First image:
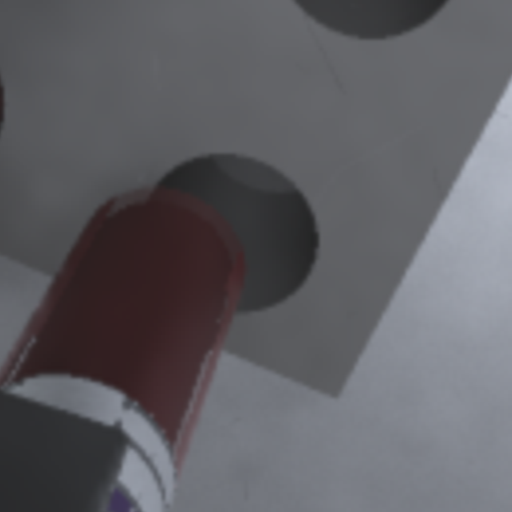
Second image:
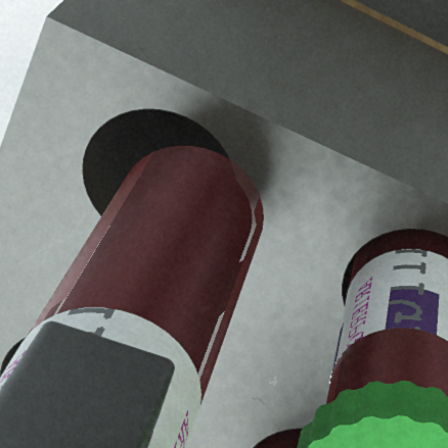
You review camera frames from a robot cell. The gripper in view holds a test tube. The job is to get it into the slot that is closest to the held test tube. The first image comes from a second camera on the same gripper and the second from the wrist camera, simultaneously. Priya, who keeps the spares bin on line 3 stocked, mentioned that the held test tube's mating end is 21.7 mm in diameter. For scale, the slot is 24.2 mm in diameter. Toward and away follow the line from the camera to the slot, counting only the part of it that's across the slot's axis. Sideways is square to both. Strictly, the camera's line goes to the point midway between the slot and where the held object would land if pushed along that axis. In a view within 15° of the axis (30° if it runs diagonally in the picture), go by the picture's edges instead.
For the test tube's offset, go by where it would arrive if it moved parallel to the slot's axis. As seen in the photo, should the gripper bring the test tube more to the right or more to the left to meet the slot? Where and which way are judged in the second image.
It should bring it more to the left.
